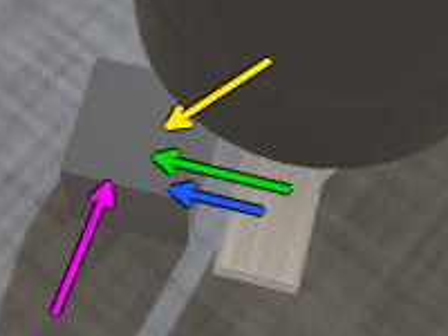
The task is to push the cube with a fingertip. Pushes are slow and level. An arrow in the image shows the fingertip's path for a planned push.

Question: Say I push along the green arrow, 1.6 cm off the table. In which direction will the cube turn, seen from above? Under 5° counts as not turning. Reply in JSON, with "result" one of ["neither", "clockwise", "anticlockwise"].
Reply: {"result": "neither"}
